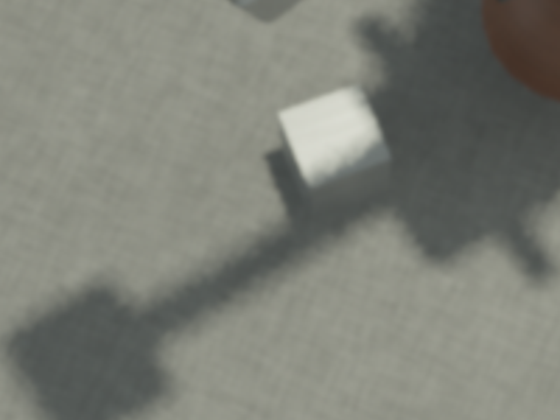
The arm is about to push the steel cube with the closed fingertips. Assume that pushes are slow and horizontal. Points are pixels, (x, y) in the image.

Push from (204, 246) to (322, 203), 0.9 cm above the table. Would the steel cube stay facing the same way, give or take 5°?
No.
